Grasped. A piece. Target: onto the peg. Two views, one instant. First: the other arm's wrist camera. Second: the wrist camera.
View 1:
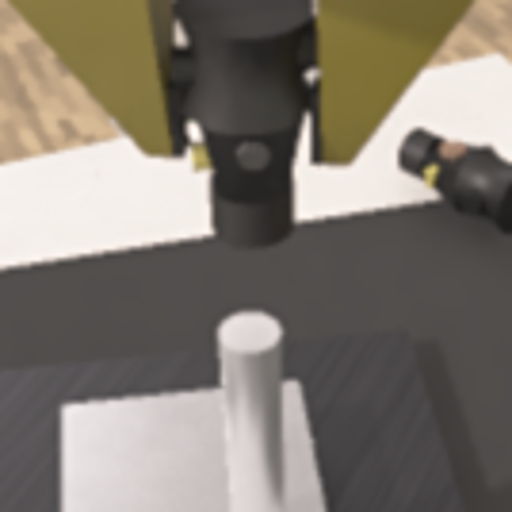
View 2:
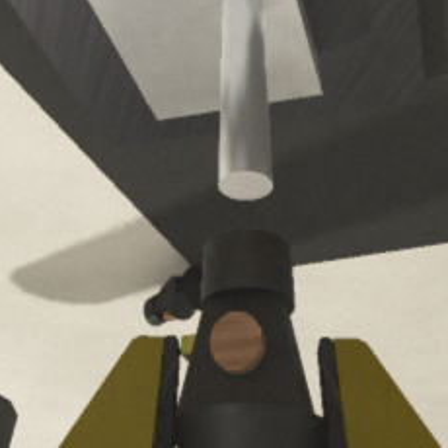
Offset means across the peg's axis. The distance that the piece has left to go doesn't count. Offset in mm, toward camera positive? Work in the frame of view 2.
9.2 mm
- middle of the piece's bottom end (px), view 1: [253, 224]
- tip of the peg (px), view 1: [249, 332]
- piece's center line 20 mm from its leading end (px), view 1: [249, 129]
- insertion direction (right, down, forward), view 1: [0.00, 0.78, 0.62]
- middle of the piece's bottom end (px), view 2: [247, 249]
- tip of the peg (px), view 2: [245, 186]
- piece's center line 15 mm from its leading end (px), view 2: [248, 343]
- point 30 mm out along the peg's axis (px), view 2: [247, 345]
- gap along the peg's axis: 17.7 mm
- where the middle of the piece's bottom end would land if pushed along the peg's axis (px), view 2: [246, 161]
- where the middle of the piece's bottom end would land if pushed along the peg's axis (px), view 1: [257, 301]
